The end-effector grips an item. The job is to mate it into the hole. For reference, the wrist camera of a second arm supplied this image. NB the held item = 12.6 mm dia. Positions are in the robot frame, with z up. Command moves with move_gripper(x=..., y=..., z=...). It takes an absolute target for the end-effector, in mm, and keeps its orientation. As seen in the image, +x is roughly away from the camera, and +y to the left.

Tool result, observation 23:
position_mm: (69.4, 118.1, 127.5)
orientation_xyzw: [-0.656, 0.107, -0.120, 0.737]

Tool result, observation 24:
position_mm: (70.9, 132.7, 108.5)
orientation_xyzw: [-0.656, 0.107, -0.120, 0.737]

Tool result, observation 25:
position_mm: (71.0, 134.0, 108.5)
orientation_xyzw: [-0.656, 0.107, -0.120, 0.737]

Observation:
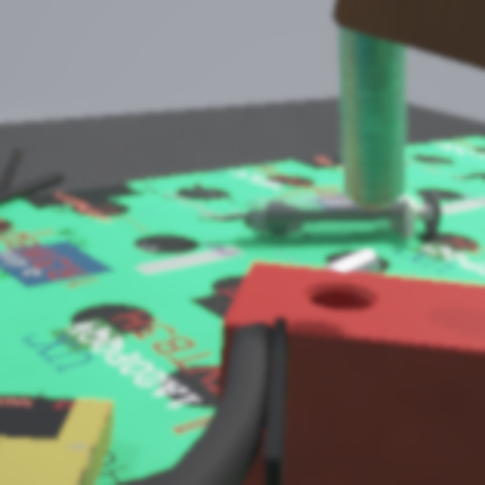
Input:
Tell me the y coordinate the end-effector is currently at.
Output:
134.0
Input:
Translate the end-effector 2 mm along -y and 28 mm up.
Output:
move_gripper(x=71.0, y=132.0, z=136.5)
